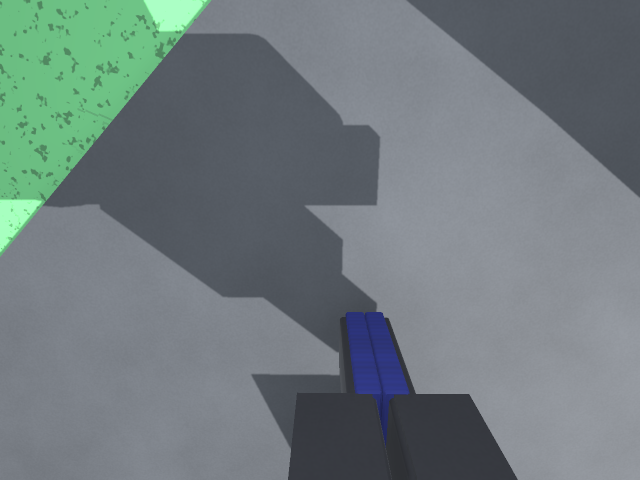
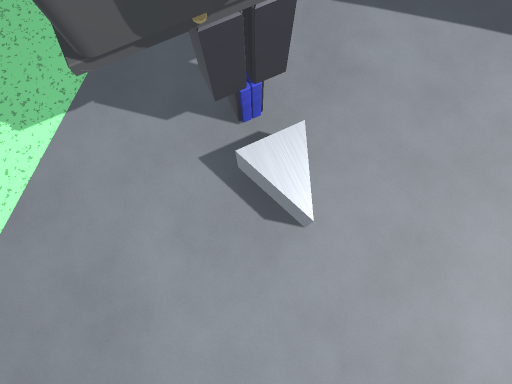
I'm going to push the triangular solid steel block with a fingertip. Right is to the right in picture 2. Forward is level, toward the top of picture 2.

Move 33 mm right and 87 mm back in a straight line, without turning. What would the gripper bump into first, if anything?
The triangular solid steel block
